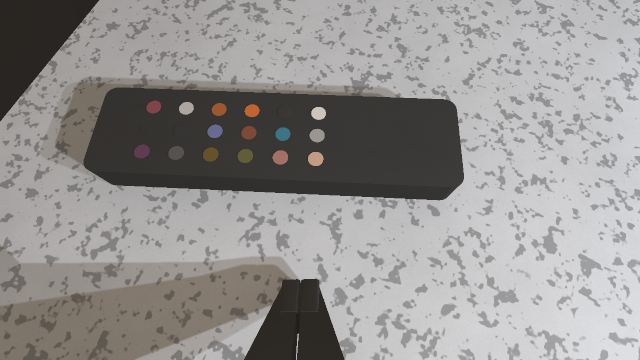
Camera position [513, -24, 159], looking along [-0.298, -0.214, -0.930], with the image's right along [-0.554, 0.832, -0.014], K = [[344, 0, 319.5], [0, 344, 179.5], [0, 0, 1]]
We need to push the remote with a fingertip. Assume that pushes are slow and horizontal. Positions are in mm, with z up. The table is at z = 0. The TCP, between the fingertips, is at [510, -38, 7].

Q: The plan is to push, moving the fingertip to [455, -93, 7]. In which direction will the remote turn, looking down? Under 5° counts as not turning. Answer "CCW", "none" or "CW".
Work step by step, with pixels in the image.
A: The push goes from [301, 289] to [273, 131].
In the image, it goes mostly up.
The center of mass is at [276, 142].
The push's line passes through the center of mass.
Pushing up, through the center of mass, slides it with almost no turn.
Answer: none

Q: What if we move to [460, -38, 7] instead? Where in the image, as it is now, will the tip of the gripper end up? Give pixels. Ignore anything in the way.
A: [361, 197]

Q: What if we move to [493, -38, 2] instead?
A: [323, 257]

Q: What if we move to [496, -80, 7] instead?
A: [243, 211]

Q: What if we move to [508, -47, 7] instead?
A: [284, 274]
